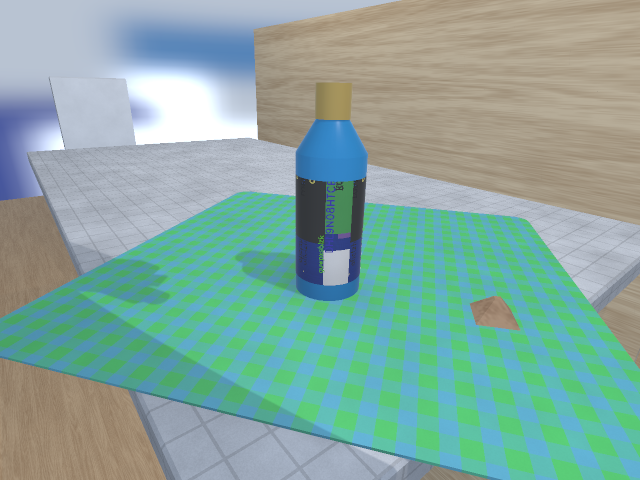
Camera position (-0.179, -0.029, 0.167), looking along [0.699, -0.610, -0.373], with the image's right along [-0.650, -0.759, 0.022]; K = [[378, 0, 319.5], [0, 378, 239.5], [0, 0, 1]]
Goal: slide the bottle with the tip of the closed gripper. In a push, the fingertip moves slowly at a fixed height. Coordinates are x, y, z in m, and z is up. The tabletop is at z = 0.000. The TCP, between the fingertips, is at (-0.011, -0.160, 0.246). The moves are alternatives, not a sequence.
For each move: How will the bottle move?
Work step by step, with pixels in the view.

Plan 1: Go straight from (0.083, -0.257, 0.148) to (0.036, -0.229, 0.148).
Center of mass: (329, 210)
Path: (322, 111) to (335, 116)
The push is 0.148 m up, and the edge of the base is 0.029 m past the center of mass.
Tipping takes table friction over about 0.2, and most tables have more.
Answer: It starts to tip over.

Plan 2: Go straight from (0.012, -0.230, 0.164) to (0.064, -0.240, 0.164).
Center of mass: (329, 210)
Path: (361, 93) to (322, 91)
The push is 0.164 m up, and the edge of the base is 0.029 m past the center of mass.
Tipping takes table friction over about 0.2, and most tables have more.
Answer: It starts to tip over.
